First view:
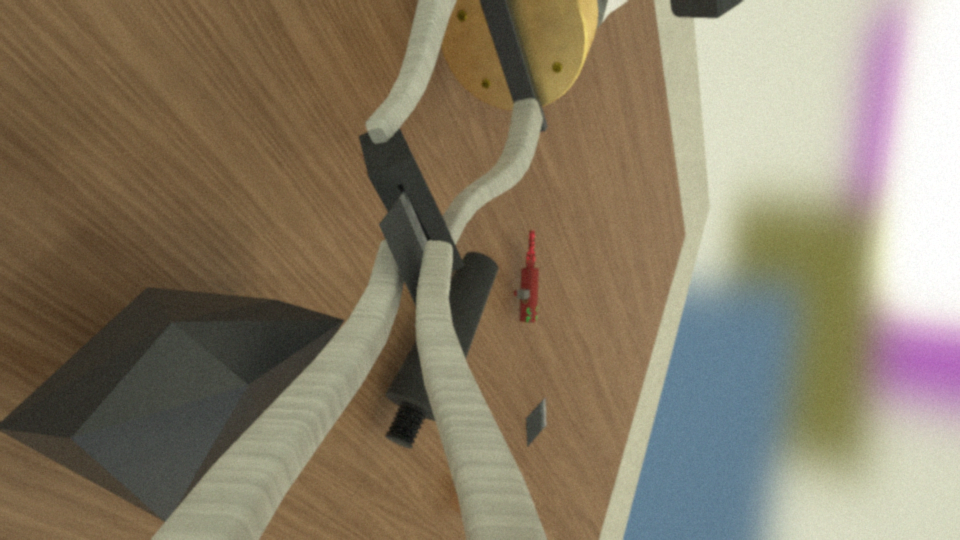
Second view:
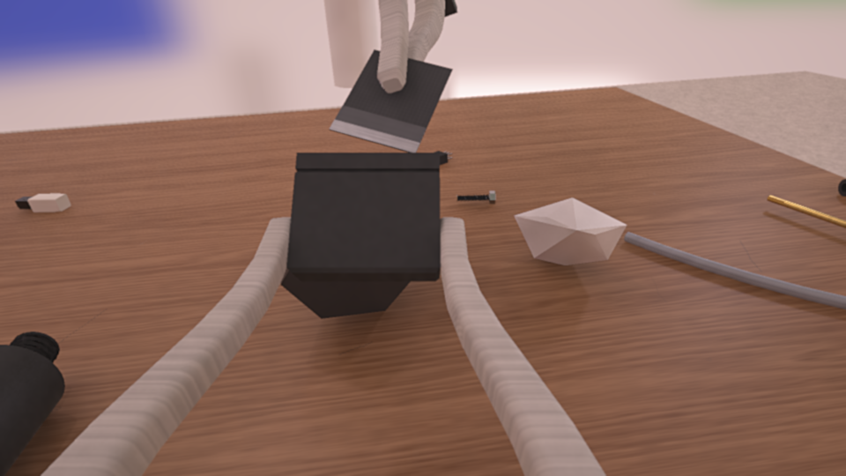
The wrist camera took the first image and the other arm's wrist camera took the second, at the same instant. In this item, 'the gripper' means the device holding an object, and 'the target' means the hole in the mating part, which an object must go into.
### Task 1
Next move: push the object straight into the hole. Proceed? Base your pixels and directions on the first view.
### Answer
No. Tilt the object's rear end 11° right and 18° to the far side, pivoting on its leading end. Then guide it straight in.

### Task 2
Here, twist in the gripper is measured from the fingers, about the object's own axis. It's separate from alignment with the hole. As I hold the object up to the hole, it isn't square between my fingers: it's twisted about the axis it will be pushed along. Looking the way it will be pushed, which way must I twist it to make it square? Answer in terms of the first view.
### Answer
Clockwise
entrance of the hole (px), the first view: (420,225)
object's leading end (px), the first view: (424,236)
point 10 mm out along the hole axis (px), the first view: (426,242)
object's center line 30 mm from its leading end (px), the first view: (409,272)
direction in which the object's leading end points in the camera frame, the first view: [0.01, -0.33, 0.95]
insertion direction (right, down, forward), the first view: [-0.26, -0.53, 0.80]
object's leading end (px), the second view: (371,141)
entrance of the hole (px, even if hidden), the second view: (370,162)
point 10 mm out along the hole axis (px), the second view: (371,132)
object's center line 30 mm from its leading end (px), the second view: (406,72)
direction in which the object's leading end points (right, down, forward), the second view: [-0.33, 0.84, -0.44]
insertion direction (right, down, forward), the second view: [0.00, 0.95, -0.31]
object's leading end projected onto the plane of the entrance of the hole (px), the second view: (370,162)
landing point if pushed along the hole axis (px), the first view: (419,225)
